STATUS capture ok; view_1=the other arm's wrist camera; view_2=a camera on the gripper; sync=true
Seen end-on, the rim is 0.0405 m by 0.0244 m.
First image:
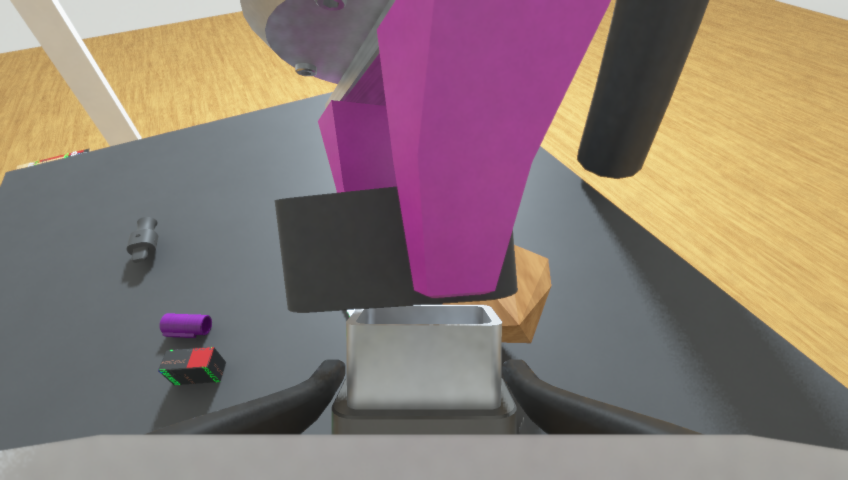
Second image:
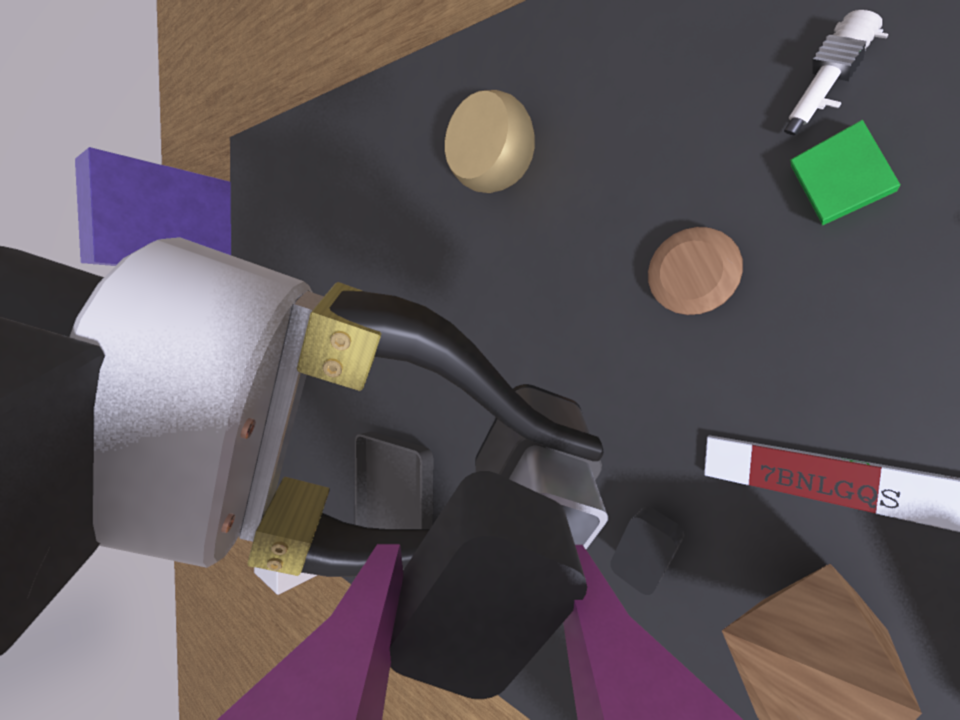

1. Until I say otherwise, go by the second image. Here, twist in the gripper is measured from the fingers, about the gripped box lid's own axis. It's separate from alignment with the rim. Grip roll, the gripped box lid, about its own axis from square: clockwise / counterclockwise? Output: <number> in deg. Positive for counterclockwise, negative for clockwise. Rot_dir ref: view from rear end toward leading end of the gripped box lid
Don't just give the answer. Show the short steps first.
Across its leading end, its midline runs from [430, 527] to [528, 569]
Square in the fingers, that would run from [424, 549] to [537, 548]
So it's rolled about 29° clockwise
Answer: -29
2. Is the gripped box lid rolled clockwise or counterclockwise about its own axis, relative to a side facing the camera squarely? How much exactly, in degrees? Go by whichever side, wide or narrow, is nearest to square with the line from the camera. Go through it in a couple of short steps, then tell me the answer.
Across its leading end, its midline runs from [430, 527] to [528, 569]
Square to the camera, that would run from [424, 551] to [537, 546]
So it's rolled about 31° clockwise
Answer: 31° clockwise
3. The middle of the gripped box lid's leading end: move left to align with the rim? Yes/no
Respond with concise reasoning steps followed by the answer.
Leading end at [481, 548], rim at [544, 547]
Gap along the axis ≈ 10.7 mm
Pushed straight on, it lands at [480, 518]
Its miss has a component of 60.8 px left
Scale that way ≈ 3.31 px/mm
Offset = 60.8 / 3.31 = 18.4 mm
Answer: No
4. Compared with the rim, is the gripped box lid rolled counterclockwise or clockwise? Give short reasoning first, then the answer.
Across its leading end, its midline runs from [430, 527] to [528, 569]
Matched to the rim, that would run from [427, 532] to [532, 564]
So it's rolled about 7° clockwise
Answer: Clockwise
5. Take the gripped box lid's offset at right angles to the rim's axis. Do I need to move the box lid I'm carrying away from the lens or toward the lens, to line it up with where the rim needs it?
I need to move it away from the lens.
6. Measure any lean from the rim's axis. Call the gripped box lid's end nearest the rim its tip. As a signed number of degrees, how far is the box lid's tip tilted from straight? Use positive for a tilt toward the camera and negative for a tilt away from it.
-5°
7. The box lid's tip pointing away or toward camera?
away
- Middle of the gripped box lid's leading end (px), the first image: [407, 290]
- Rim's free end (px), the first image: [424, 313]
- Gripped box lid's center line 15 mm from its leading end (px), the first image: [400, 224]
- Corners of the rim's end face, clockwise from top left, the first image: [358, 304], [489, 304], [504, 325], [343, 325]
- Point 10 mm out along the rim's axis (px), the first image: [424, 278]
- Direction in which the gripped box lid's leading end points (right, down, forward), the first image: [0.10, 0.99, 0.07]
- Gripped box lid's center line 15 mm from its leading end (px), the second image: [482, 597]
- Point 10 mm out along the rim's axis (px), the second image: [549, 576]
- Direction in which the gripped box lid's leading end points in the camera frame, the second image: [-0.02, -0.36, 0.93]
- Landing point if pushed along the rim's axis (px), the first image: [407, 337]
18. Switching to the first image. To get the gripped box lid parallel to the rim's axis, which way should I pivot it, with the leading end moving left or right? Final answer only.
Left
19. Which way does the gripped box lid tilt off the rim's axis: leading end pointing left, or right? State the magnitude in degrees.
6° right
